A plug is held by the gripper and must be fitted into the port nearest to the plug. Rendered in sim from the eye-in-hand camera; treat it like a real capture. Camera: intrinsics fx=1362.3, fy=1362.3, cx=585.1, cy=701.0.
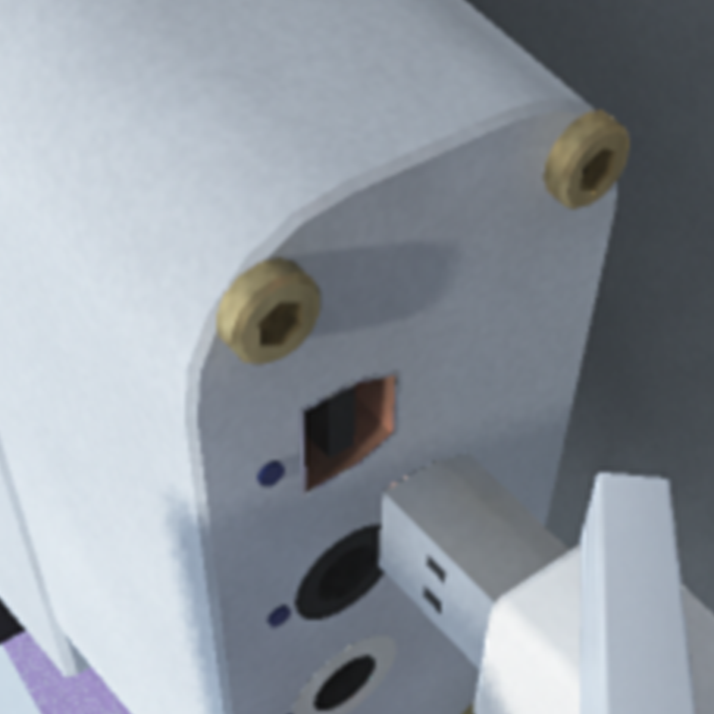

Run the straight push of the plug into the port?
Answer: Yes. It's lined up and straight, so push it straight in.
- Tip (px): (421, 502)
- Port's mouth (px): (349, 428)
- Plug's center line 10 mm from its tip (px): (520, 600)
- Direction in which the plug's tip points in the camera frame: [-0.68, -0.68, 0.28]
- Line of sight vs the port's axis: 59 deg
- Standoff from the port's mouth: 8 mm
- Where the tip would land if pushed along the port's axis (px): (350, 429)
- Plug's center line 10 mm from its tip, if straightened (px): (519, 601)
